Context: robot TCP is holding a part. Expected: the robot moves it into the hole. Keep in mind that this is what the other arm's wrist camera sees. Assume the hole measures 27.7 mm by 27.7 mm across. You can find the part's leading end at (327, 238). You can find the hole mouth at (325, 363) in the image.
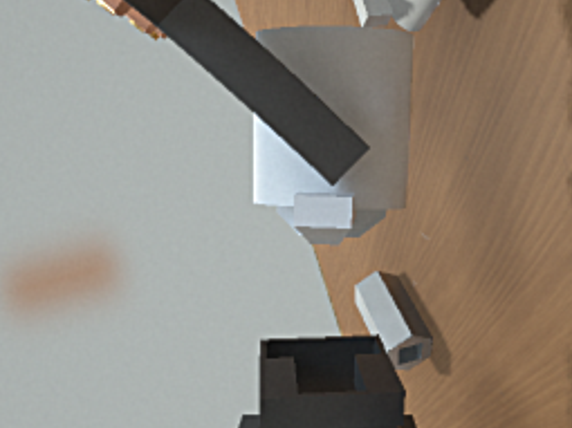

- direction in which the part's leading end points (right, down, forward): [-0.03, 0.95, 0.31]
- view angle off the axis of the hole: 64 degrees
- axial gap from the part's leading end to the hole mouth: 29.3 mm

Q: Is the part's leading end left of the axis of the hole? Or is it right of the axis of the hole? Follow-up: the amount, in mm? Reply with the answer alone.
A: right, 0.5 mm

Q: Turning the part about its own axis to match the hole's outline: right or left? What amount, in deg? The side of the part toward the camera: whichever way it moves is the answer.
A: right, 12 degrees

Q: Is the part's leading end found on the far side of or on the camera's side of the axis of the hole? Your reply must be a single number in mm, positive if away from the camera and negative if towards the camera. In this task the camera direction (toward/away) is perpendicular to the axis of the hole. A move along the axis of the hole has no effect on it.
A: +0.1

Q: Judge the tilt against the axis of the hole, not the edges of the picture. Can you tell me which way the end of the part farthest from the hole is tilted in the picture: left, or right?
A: Right

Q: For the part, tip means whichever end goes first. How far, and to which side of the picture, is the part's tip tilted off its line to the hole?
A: 2° to the left
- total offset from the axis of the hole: 0.5 mm
